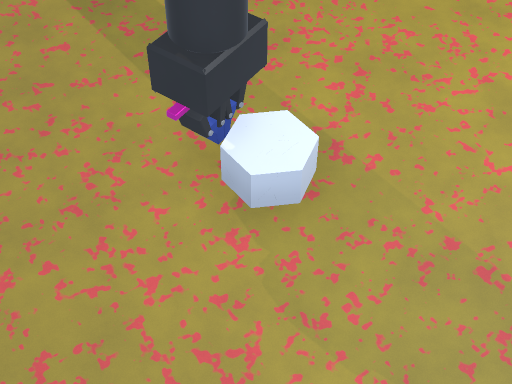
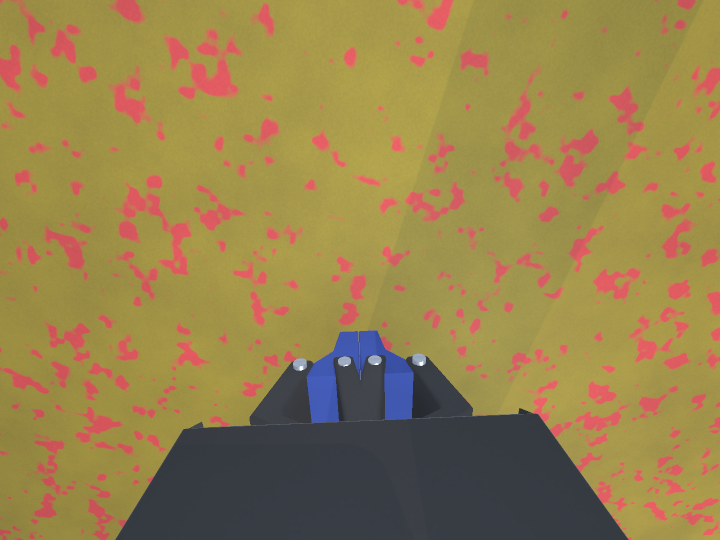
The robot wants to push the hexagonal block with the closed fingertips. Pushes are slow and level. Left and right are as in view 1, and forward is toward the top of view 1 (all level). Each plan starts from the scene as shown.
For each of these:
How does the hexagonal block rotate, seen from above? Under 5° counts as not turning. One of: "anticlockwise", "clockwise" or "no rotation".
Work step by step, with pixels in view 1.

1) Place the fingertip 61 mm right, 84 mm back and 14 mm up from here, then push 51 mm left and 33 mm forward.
Center of mass: (269, 158)
Path: (291, 199) to (222, 166)
Looking along the push, its line passes 36 mm left of the center of mass.
Pushing on the left turns it clockwise.
Answer: clockwise

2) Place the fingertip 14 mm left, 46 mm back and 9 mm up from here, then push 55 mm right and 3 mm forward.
Center of mass: (269, 158)
Path: (192, 166) to (263, 163)
Looking along the push, its line passes 11 mm right of the center of mass.
Pushing on the right turns it counterclockwise.
Answer: anticlockwise

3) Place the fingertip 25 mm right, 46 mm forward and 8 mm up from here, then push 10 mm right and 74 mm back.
Center of mass: (269, 158)
Path: (244, 88) to (256, 150)
Looking along the push, its line passes 10 mm right of the center of mass.
Pushing on the right turns it counterclockwise.
Answer: anticlockwise

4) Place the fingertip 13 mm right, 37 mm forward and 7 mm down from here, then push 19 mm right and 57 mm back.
Center of mass: (269, 158)
Path: (230, 109) to (251, 157)
Looking along the push, its line passes 10 mm right of the center of mass.
Pushing on the right turns it counterclockwise.
Answer: anticlockwise

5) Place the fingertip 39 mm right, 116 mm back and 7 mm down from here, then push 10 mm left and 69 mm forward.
Center of mass: (269, 158)
Path: (260, 251) to (248, 181)
Looking along the push, its line passes 19 mm left of the center of mass.
Pushing on the left turns it clockwise.
Answer: clockwise
